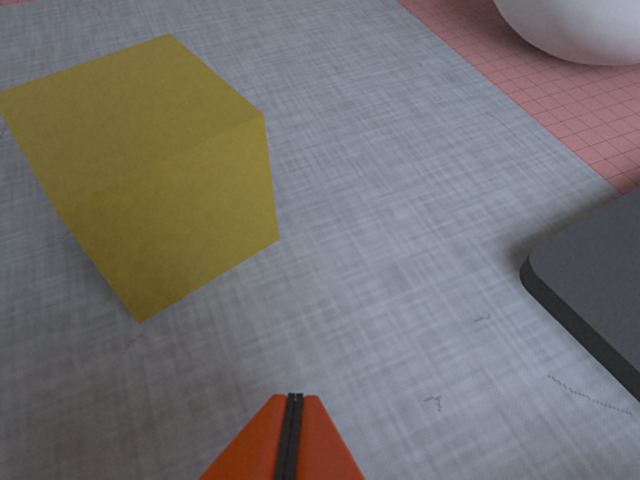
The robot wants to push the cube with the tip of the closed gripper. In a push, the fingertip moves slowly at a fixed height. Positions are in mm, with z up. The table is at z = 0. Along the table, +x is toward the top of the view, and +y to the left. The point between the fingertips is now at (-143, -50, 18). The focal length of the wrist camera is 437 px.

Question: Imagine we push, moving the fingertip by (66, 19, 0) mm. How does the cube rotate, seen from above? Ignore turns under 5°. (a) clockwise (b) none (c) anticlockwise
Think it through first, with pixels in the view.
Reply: The push goes from (295, 413) to (242, 202).
In the view, it goes mostly up.
The center of mass is at (154, 177). Projected to the push's height, it's at (162, 195).
The push's line passes right of the center of mass.
Pushing up, right of the center of mass, turns it counterclockwise.
Answer: c

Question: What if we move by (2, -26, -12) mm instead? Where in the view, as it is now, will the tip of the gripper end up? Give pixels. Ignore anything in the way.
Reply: (398, 418)

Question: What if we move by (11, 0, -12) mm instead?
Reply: (299, 383)

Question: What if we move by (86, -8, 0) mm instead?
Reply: (328, 159)
